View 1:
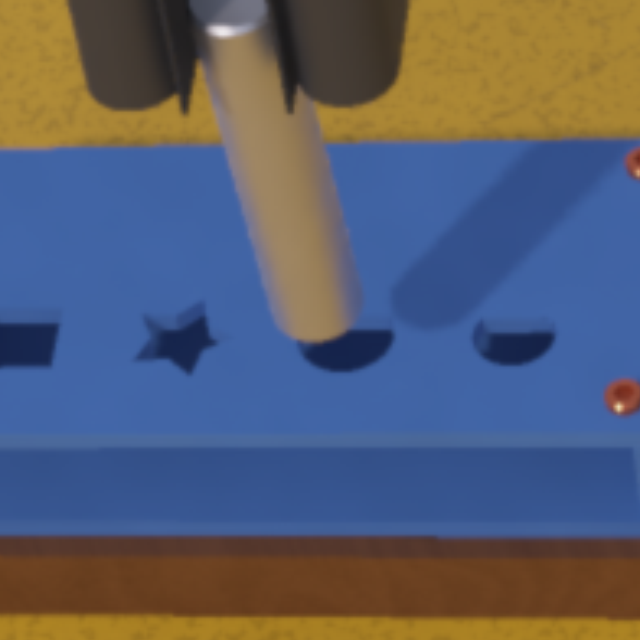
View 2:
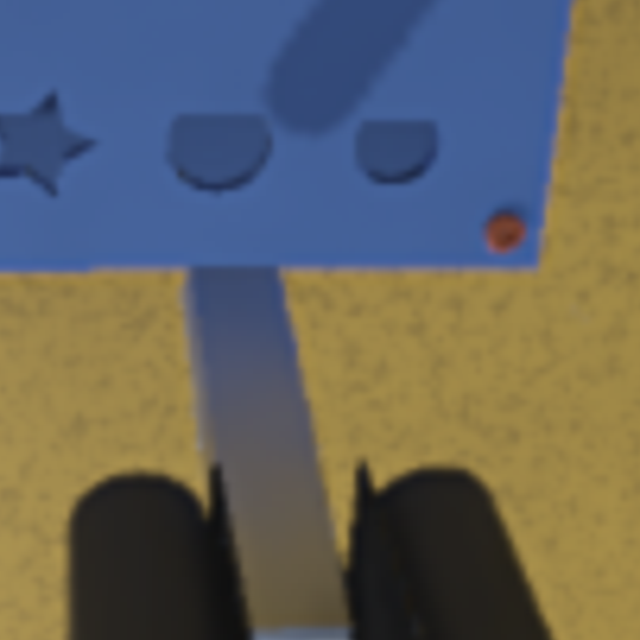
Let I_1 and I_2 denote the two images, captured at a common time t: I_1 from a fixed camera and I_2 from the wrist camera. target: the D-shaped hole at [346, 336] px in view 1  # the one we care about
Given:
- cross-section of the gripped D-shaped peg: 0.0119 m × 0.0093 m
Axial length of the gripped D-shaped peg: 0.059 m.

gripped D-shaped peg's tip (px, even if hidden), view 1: (318, 307)
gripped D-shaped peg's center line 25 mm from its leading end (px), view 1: (284, 181)
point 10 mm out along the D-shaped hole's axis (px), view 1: (336, 283)
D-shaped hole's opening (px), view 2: (219, 143)
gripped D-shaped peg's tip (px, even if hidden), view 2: (232, 289)
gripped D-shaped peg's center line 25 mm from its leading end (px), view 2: (253, 419)
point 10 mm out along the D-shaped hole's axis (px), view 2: (229, 175)
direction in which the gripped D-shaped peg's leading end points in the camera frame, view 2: [0.02, -0.59, 0.81]
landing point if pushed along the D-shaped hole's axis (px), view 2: (215, 226)
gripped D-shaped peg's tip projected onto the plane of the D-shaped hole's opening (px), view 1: (336, 399)

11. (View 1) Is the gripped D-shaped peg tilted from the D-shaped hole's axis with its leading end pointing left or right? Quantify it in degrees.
3° right

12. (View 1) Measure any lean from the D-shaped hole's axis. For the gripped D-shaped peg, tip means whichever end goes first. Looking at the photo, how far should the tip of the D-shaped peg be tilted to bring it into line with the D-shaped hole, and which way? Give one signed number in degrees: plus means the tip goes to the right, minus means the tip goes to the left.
-3°

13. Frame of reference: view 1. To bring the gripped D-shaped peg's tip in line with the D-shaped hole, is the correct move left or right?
right

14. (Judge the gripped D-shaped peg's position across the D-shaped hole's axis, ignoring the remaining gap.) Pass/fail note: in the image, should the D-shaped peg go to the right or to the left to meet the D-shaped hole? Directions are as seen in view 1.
To the right

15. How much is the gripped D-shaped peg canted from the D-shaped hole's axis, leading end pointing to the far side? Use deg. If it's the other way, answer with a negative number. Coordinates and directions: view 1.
4

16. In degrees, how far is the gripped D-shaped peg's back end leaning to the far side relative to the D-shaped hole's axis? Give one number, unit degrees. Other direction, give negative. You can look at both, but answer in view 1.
-4

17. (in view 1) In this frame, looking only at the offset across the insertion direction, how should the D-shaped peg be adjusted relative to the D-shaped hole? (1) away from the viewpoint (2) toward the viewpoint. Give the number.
1

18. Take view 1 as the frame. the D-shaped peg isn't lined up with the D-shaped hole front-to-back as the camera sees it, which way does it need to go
back, away from the camera
